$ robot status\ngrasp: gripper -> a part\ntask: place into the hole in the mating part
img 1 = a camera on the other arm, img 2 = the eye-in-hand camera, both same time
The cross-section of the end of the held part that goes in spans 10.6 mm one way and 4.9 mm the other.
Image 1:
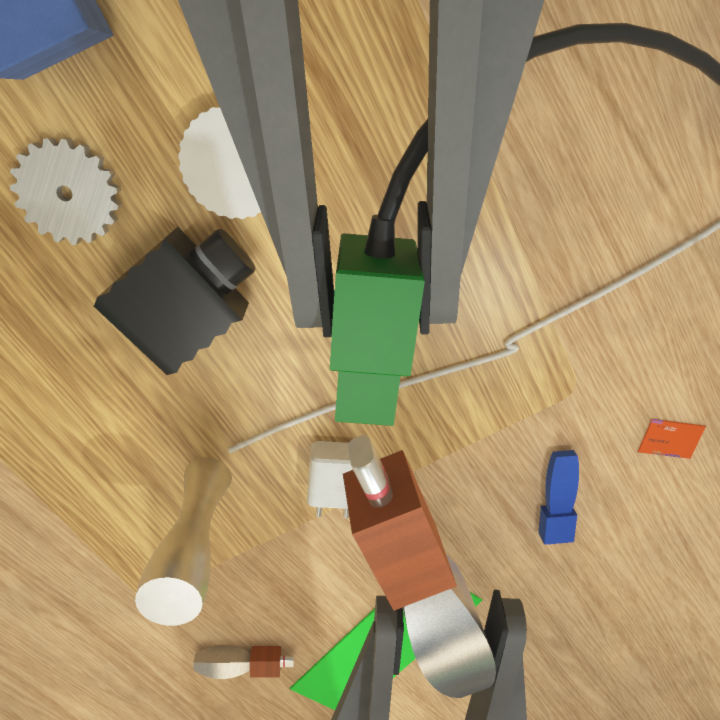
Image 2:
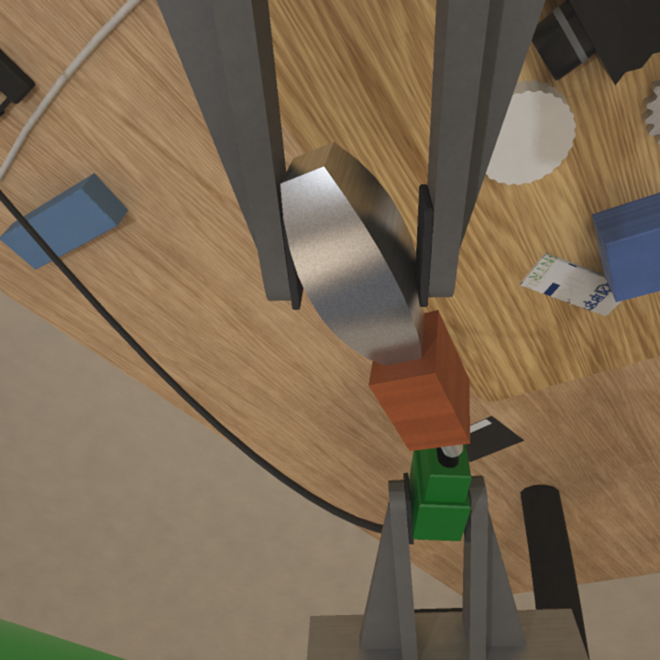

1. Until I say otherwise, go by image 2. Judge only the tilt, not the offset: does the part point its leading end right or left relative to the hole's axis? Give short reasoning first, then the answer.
Leading end at [453, 439]
50 mm back along its center line: [374, 289]
If it were straight, that would be at [493, 270]
The difference has a component of 110.8 px left
At about 5.3 px/mm, that's 110.8 / 5.3 = 20.9 mm
Its tail end leans asin(20.9 / 50) = 25° that way, so its leading end points right
=> right

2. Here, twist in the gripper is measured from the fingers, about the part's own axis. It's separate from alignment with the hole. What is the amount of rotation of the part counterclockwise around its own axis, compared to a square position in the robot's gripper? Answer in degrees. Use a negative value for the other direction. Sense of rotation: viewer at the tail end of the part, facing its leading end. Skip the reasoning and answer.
-8

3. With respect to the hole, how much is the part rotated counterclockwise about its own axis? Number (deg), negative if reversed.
-8

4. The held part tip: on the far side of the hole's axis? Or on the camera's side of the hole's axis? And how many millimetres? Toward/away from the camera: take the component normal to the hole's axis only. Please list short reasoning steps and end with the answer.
Image 2: leading end at [453, 439], hole at [446, 450]
Image 1: leading end at [360, 450], hole at [364, 400]
Let g be the gap along the axis, d the offset away from image 2's camera, and s the offset to the right in image 2
s ≈ 1.1 mm
In image 2 it looks 2.9 mm out along the axis: 0.63 g + 0.78 d = 2.9
In image 1 it looks 9.9 mm out along the axis: 0.84 g - 0.52 d + 0.19 s = 9.9
Solving: g = 9.2 mm, d = -3.7 mm
=> camera's side, 3.7 mm

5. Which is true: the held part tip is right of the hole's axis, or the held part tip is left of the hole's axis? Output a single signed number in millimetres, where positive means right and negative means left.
1.1

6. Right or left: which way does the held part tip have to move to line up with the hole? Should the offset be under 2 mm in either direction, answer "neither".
neither

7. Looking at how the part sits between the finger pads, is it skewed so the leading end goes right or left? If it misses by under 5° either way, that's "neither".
right

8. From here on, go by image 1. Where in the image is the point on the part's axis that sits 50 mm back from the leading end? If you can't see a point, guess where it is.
[437, 609]

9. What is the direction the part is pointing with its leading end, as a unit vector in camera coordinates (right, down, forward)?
[-0.36, -0.81, -0.46]

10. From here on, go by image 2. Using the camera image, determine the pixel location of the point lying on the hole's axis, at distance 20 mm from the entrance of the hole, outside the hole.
[458, 398]

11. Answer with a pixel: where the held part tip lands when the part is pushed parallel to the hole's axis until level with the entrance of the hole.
[448, 462]

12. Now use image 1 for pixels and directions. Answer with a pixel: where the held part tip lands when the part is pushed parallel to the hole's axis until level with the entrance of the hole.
[364, 411]
